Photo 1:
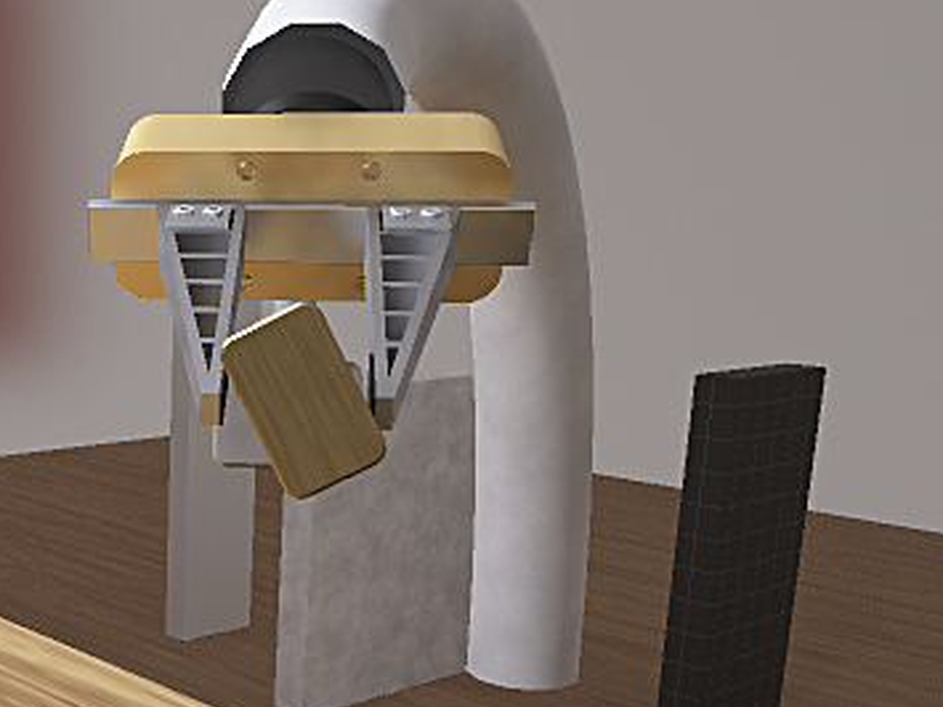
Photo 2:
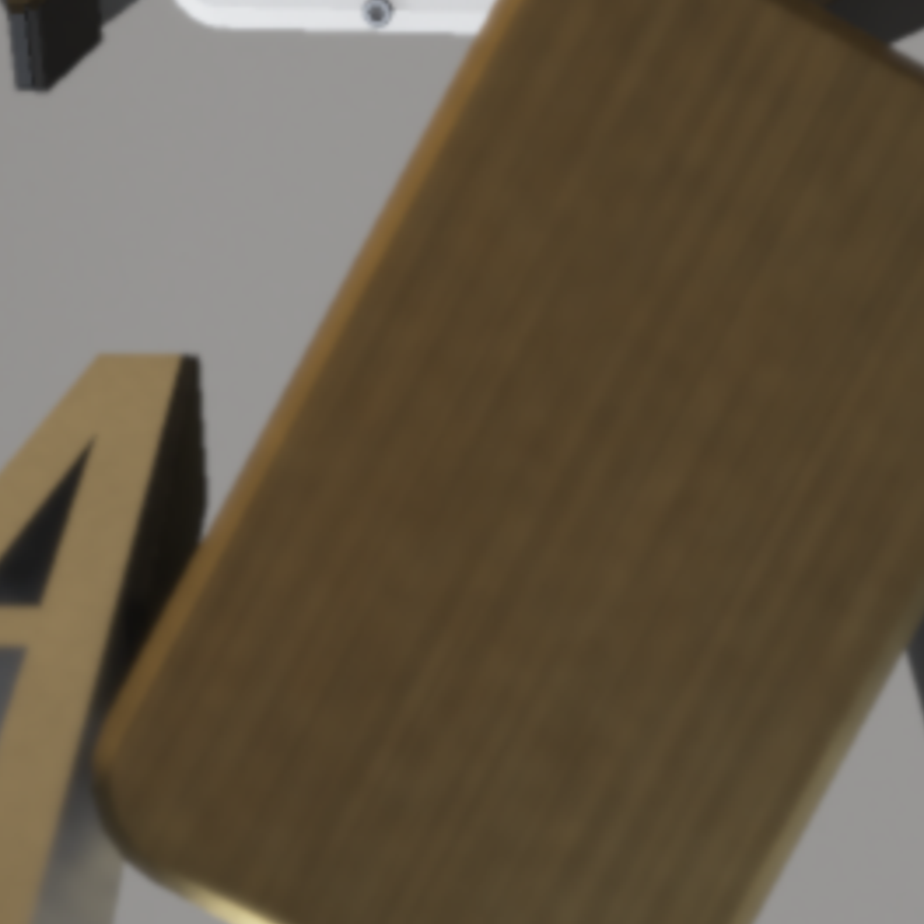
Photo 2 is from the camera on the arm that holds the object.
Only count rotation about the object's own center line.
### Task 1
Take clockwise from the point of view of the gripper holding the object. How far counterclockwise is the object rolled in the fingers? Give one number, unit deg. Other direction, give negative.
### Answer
-29
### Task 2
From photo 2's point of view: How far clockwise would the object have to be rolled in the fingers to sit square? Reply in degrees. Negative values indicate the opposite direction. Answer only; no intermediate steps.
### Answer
-29
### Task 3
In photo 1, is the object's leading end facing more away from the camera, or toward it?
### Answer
toward
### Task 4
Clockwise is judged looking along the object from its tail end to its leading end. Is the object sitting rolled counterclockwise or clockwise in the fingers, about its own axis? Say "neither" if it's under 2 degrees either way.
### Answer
clockwise
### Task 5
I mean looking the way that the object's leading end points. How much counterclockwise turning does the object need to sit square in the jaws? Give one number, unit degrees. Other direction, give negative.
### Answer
29
